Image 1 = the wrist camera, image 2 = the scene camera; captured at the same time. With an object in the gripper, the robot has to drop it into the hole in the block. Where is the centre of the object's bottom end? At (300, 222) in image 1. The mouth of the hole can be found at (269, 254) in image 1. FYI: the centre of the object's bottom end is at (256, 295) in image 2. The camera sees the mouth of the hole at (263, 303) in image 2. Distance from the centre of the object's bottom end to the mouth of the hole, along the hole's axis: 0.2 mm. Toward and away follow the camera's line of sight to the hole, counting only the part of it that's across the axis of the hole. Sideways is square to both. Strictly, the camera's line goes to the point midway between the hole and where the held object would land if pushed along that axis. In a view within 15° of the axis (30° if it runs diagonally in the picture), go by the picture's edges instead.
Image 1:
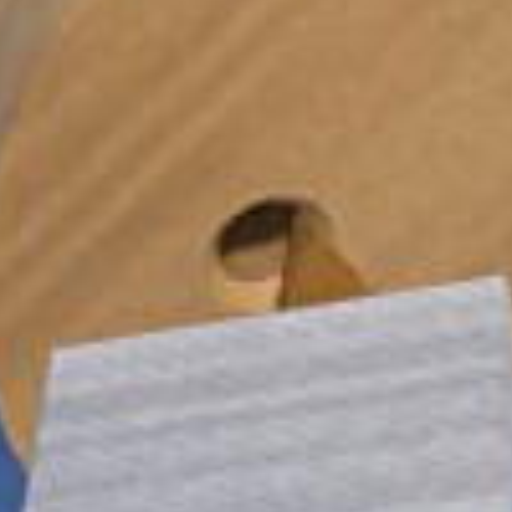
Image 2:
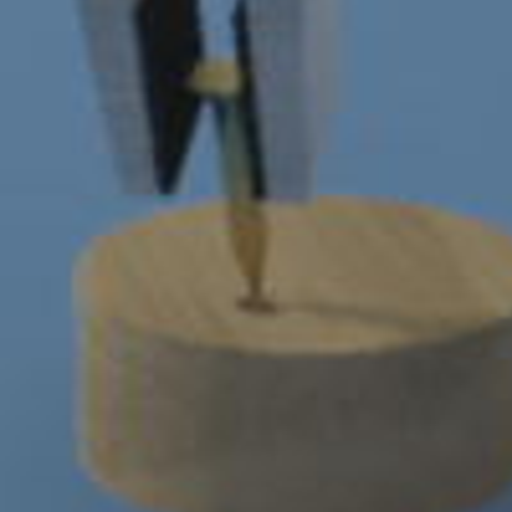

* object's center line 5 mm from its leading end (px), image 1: (315, 277)
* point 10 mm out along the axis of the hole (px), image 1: (329, 373)
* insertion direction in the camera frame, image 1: [-0.35, -0.39, 0.85]
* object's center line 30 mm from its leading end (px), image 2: (227, 74)
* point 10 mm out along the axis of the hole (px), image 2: (264, 227)
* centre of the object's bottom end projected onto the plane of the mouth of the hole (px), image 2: (256, 297)
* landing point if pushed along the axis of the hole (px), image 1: (299, 219)
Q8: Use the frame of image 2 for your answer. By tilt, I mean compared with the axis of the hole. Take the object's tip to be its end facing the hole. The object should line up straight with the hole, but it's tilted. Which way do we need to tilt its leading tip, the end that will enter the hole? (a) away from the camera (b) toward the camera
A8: b
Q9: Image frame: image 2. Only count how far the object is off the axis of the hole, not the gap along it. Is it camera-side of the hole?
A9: No.
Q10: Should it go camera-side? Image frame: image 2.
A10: Yes.
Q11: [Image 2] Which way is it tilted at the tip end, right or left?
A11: right
